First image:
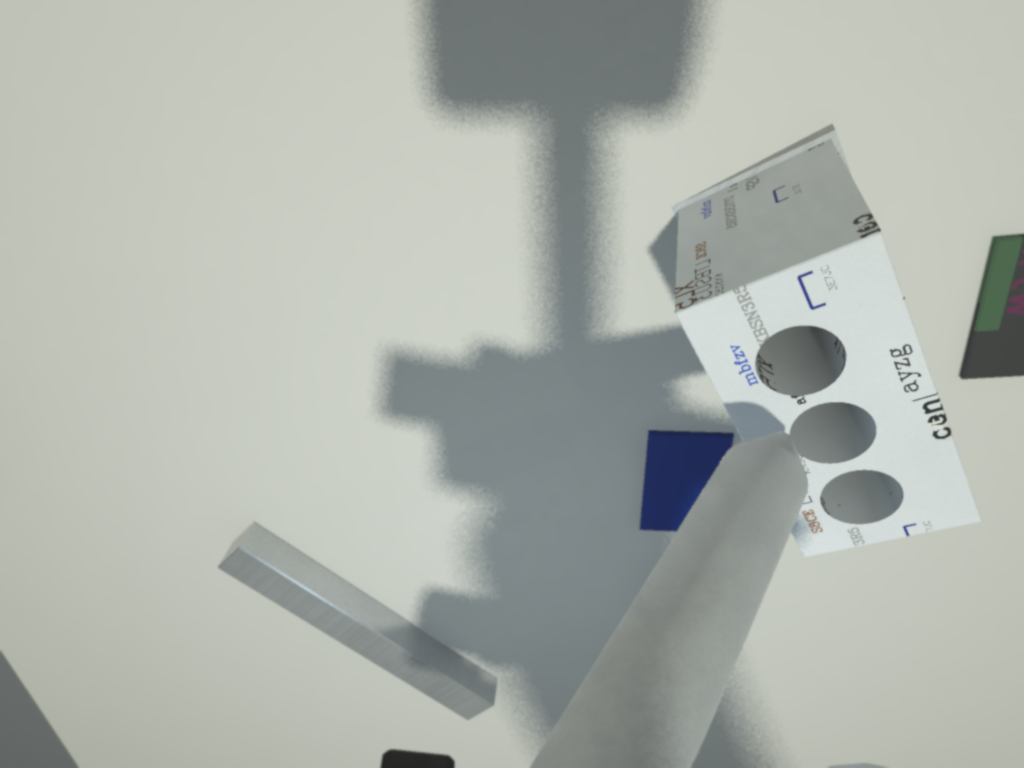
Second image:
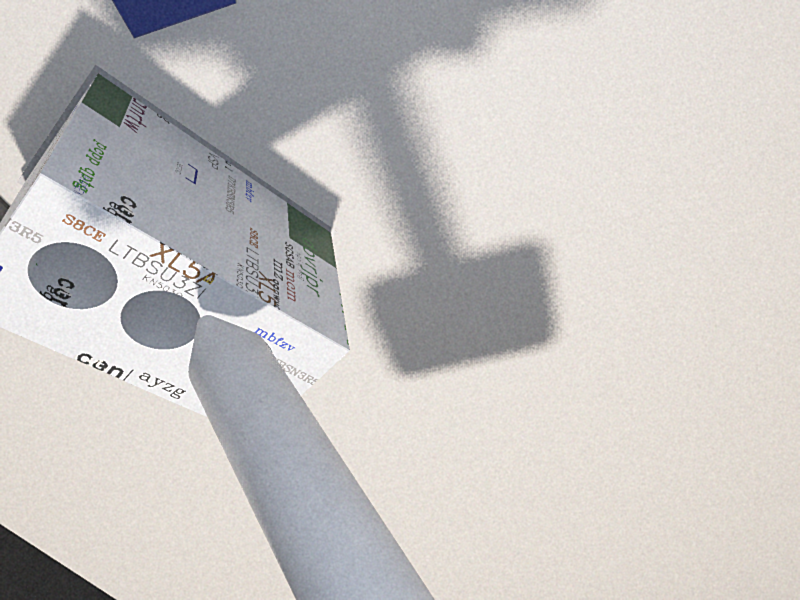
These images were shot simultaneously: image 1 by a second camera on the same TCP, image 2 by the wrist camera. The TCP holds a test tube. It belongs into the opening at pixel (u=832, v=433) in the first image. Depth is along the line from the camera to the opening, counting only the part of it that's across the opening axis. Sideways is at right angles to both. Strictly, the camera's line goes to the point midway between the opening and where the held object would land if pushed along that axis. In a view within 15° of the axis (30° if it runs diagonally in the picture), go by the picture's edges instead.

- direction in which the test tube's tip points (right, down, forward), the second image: [-0.51, -0.53, 0.68]

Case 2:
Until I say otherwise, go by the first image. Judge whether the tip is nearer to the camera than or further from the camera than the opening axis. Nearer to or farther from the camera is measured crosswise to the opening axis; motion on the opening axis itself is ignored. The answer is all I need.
nearer

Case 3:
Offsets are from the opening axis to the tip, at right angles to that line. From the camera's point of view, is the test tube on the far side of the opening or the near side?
The near side
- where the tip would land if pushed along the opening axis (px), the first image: (780,425)

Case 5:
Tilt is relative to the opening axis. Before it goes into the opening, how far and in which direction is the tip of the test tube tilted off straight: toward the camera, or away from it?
12.7° away from the camera

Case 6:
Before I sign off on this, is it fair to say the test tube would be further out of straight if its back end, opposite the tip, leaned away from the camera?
No

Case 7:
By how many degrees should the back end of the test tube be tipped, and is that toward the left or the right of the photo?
17.4°, toward the right.
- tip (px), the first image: (782,440)
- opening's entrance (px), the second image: (161,321)
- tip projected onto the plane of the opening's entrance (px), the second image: (207,308)
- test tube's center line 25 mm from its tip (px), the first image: (748,505)
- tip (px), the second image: (206,322)

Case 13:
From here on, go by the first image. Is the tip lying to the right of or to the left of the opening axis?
left

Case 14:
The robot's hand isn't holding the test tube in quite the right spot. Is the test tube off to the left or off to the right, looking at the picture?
It's off to the left.
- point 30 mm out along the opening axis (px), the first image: (859,538)
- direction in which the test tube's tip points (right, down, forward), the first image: [0.54, -0.43, 0.72]
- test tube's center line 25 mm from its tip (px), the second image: (246,393)
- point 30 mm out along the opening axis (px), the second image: (142,420)

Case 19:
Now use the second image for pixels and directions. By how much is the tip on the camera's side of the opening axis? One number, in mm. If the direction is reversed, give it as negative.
5
